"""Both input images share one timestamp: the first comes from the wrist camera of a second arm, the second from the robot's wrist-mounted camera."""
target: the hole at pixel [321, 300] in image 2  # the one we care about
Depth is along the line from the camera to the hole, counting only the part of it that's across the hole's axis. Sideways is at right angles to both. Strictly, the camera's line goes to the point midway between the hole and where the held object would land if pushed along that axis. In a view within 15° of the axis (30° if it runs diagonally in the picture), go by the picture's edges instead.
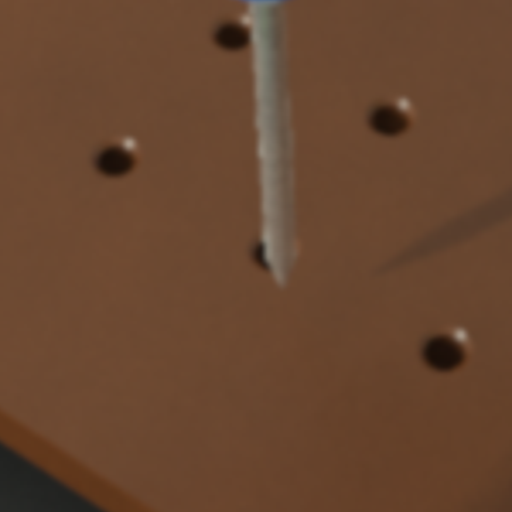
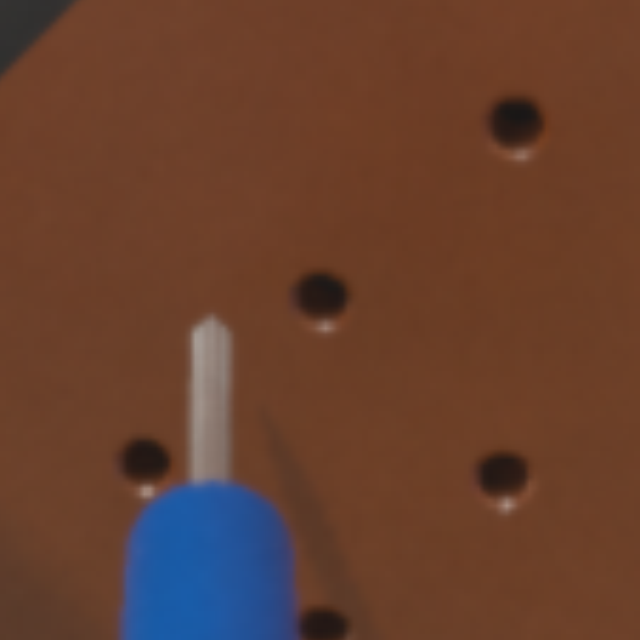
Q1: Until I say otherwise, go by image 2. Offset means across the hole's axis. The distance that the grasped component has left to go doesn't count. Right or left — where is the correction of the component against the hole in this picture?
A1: Right
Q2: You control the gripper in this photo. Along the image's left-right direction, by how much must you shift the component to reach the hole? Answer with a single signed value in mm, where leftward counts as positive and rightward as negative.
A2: -7 mm
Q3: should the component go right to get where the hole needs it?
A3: yes
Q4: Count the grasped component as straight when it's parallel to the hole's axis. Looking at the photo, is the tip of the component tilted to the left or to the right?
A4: To the left.
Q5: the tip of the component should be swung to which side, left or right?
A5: right
